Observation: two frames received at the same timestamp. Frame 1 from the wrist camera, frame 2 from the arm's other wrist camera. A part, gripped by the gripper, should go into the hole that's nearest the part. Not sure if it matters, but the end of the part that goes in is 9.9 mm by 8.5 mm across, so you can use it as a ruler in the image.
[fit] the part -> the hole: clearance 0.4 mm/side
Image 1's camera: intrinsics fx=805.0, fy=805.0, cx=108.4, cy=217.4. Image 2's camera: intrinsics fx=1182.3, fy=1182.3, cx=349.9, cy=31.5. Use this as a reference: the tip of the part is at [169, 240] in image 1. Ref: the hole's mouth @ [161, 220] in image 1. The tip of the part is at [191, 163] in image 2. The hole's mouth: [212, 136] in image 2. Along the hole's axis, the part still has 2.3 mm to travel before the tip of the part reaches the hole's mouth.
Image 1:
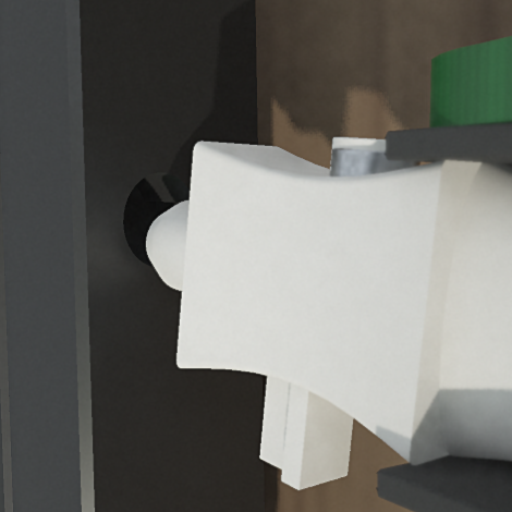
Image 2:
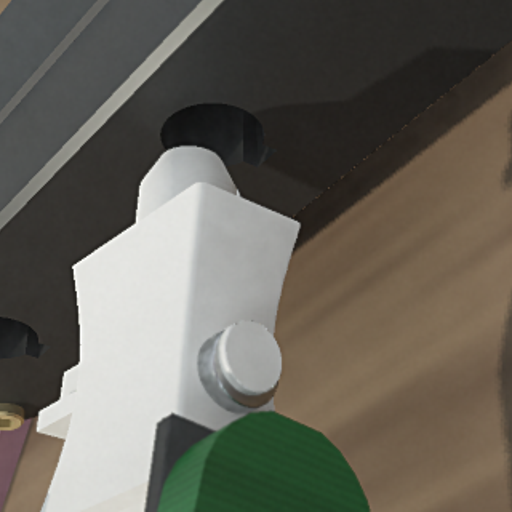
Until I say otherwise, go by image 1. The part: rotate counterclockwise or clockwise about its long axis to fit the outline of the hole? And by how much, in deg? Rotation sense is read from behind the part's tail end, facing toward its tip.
counterclockwise, 3°
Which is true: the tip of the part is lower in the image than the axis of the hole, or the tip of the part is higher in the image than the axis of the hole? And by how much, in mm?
lower, 2.0 mm
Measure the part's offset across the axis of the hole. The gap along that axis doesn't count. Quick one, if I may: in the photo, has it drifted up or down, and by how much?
Down, 2.0 mm
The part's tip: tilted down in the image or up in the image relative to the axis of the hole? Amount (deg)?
up, 5°
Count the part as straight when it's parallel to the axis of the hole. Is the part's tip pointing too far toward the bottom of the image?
No
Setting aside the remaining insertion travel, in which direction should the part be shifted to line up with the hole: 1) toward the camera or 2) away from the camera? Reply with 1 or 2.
2
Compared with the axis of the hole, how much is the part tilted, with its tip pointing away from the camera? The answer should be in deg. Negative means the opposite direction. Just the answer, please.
-1
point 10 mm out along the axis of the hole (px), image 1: [232, 223]
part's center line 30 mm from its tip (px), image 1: [462, 307]
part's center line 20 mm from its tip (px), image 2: [171, 378]
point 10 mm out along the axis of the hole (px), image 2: [210, 229]
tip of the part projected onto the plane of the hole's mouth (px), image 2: [191, 142]
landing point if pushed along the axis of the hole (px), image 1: [153, 239]
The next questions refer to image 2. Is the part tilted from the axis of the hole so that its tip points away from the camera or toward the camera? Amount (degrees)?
toward, 5°
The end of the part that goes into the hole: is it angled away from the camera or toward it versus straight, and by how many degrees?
Toward the camera, 5°
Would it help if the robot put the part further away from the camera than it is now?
No
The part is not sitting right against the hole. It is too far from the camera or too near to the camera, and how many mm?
Too far from the camera, by 1.0 mm.
